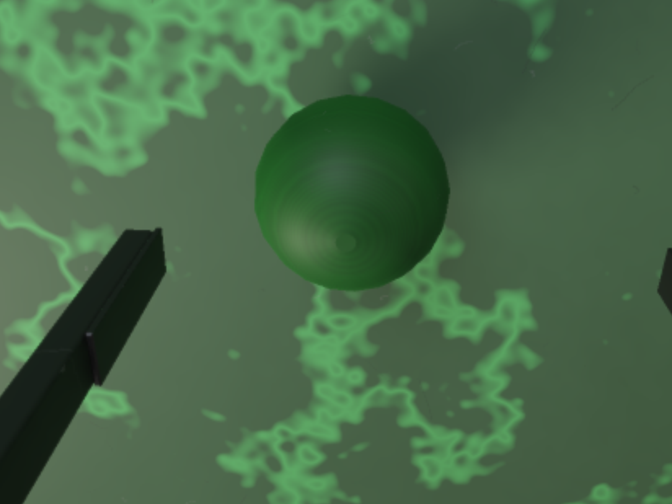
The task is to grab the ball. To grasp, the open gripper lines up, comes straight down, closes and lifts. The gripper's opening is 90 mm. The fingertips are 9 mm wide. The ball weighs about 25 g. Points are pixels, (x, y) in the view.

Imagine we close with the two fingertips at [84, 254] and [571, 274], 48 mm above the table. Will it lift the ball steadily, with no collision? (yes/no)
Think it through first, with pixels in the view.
Way in: clear.
Between the pads: nothing. They close 6 mm short of it.
Answer: no
